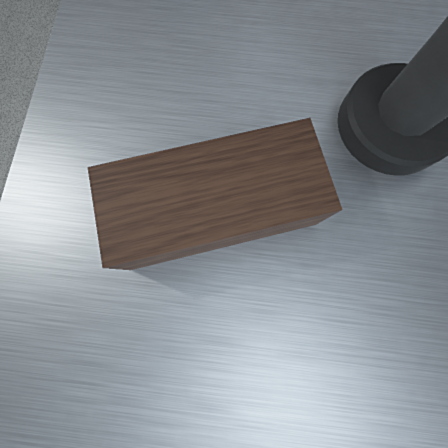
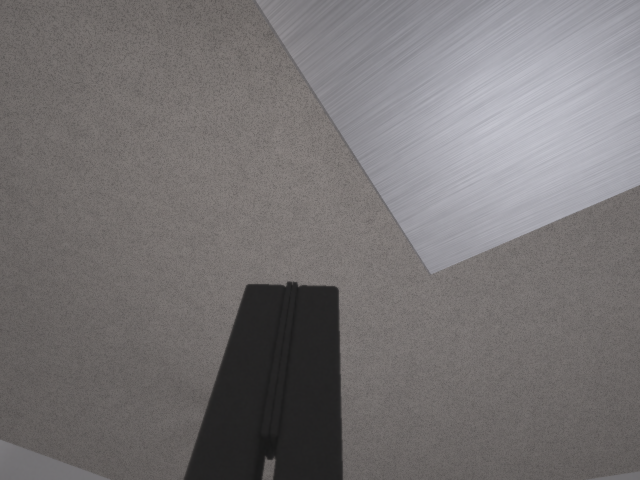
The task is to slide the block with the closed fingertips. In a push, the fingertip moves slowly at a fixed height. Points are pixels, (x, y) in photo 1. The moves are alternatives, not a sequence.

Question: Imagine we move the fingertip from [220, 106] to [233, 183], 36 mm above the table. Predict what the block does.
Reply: It slides, and turns clockwise by about 25° (seen from above).

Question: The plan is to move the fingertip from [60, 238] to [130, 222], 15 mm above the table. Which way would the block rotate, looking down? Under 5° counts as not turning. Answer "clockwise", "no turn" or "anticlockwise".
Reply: no turn

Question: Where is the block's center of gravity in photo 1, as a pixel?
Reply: [214, 199]

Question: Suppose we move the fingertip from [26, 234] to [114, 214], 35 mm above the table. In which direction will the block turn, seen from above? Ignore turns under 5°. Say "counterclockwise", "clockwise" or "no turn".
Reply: no turn

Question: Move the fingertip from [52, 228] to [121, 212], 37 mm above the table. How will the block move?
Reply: It slides along with almost no turn.

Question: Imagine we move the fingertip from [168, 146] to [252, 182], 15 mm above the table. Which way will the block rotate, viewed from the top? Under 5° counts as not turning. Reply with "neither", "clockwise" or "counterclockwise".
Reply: clockwise
